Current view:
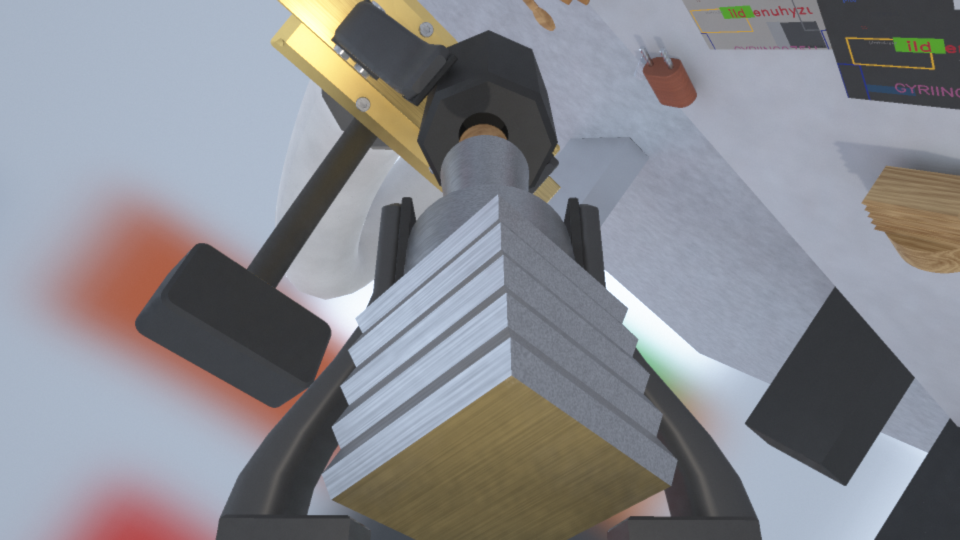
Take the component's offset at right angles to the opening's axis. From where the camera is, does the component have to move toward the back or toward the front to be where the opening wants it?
back

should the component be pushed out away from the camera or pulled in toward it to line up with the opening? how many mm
pushed out away from the camera, 2 mm

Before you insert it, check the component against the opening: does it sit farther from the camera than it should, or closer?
Closer

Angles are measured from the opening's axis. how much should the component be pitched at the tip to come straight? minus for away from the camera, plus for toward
-2°

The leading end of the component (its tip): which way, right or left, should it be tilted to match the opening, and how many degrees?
Right, 2°
